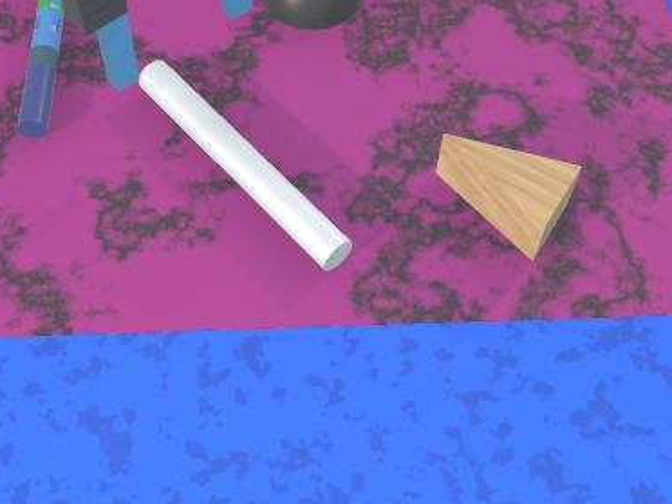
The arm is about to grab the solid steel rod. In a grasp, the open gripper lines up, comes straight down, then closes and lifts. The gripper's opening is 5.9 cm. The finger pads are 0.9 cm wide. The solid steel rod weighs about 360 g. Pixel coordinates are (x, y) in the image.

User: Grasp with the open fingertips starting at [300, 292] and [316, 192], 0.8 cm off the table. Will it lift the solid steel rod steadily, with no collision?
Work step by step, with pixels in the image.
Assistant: Way in: clear.
The fingers overlap it by 1.2 cm from their tips.
Width at the pads: 3.3 cm
Once gripped, the pads press on it about 15° from head-on.
Weight: about 360 g
Center of mass: [239, 159], 5.7 cm horizontally from the middle of where it's gripped
That's more twist than the pads can resist.
Answer: No.
